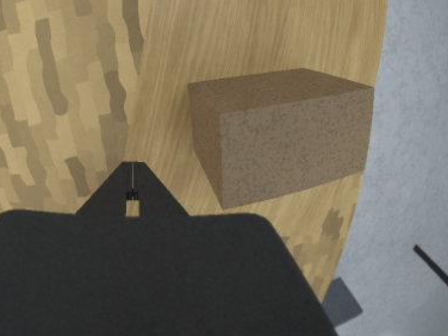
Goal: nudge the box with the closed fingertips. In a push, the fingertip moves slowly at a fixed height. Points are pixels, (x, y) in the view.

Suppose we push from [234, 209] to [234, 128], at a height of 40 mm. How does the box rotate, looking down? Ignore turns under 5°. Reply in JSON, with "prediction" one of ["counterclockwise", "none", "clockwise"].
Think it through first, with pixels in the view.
In the view, it goes mostly up.
The center of mass is at [275, 124].
The push's line passes left of the center of mass.
Pushing up, left of the center of mass, turns it clockwise.
Answer: {"prediction": "clockwise"}
